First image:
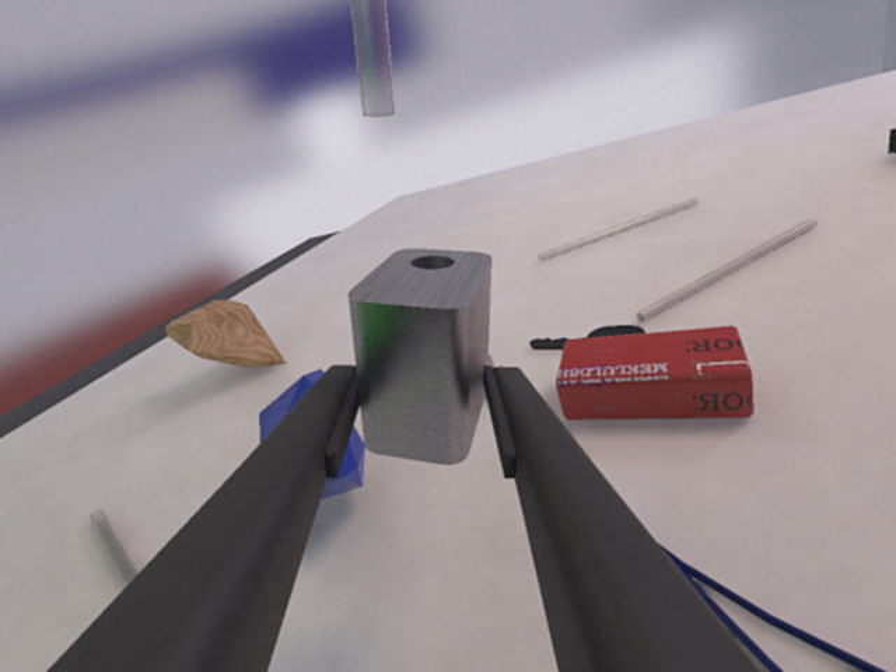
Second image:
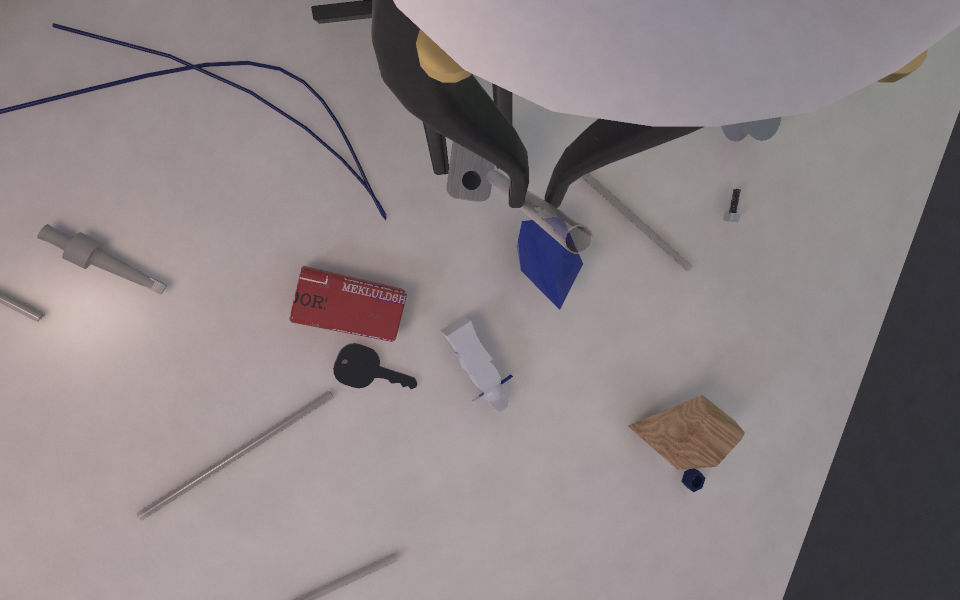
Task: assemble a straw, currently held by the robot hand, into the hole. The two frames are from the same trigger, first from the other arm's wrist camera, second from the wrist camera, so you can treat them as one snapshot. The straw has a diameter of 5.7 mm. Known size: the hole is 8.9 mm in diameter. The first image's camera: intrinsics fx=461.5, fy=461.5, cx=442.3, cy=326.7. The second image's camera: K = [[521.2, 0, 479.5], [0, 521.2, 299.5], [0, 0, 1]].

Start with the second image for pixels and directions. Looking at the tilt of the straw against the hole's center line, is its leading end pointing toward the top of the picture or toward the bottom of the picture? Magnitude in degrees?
9° up

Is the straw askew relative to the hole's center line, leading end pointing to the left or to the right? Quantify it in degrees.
4° left

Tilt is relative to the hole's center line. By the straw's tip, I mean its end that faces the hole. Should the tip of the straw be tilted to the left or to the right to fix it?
The tip should be tilted to the right.
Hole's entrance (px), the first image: (432, 262)
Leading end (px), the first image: (379, 114)
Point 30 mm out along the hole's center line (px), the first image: (428, 93)
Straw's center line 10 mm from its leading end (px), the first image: (372, 50)
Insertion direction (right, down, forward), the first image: [0.01, 0.90, 0.44]
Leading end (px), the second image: (493, 176)
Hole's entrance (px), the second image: (471, 180)
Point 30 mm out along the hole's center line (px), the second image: (472, 176)
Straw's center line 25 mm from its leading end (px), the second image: (502, 183)
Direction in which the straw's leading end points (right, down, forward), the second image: [-0.10, -0.32, 0.94]
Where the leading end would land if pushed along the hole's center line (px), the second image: (490, 180)
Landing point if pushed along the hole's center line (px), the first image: (388, 261)

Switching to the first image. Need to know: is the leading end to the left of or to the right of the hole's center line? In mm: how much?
8.8 mm left

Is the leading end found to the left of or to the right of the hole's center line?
Left
